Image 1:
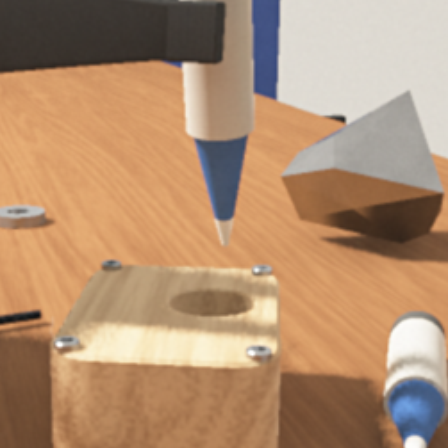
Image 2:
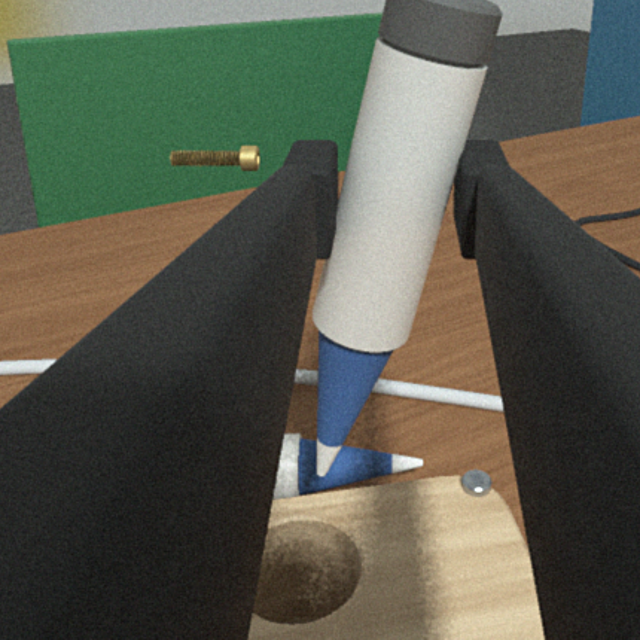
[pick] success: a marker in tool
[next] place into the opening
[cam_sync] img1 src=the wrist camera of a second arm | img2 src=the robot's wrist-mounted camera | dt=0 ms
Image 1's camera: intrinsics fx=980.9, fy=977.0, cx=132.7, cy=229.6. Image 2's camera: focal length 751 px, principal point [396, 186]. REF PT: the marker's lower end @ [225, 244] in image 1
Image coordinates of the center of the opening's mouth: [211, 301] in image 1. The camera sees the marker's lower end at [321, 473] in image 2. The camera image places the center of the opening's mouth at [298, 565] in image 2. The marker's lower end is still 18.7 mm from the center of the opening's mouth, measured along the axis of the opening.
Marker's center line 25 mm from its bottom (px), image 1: [221, 162]
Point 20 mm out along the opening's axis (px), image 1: [212, 234]
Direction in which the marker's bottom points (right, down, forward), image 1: [0.08, 0.89, 0.45]
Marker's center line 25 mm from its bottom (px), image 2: [349, 367]
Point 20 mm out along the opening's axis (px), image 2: [295, 485]
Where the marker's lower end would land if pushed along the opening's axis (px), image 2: [323, 546]
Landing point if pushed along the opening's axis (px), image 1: [224, 308]
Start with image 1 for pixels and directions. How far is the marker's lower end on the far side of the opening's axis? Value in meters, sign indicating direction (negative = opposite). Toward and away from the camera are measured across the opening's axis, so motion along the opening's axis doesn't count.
-0.0055
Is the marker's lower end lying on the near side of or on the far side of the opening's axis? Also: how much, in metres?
0.0055 m to the near side
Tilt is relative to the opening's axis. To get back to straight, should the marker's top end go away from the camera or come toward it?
Away
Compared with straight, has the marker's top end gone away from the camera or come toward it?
Toward
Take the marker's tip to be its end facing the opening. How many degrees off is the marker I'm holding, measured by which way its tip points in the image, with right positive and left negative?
3°
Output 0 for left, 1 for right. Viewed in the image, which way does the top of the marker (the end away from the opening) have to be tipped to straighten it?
1
